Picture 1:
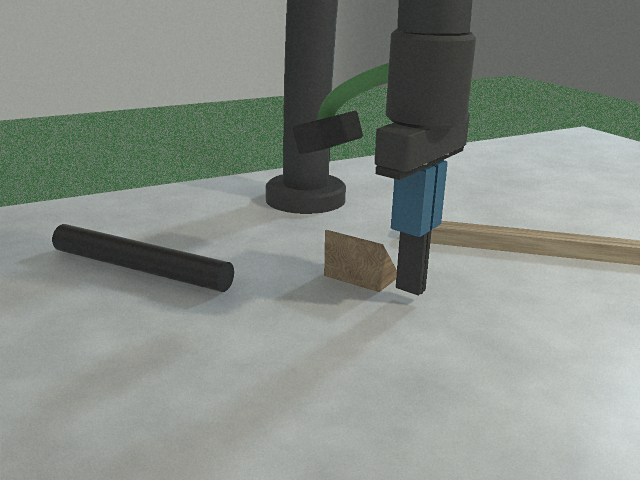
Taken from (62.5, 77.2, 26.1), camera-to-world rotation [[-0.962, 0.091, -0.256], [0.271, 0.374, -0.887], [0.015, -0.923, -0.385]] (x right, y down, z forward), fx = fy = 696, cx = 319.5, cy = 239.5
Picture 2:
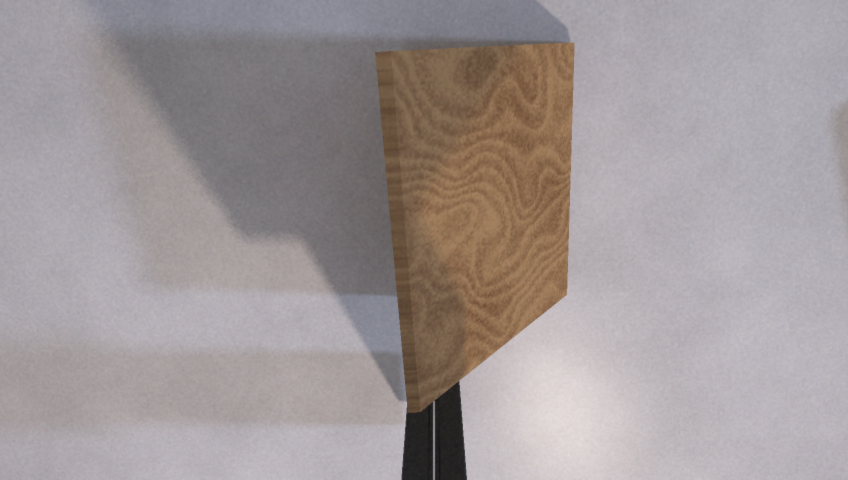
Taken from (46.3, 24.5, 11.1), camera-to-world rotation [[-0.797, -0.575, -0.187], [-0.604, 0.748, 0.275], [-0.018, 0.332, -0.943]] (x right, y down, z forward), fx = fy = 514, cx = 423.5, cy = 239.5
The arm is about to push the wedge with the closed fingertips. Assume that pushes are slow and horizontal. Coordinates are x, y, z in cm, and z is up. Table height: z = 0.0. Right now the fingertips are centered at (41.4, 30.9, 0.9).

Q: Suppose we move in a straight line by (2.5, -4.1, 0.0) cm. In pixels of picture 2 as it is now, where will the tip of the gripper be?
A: (458, 224)

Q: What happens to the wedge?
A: It slides along with almost no turn.

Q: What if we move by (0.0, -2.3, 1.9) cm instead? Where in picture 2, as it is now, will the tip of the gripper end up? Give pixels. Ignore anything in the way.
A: (505, 400)
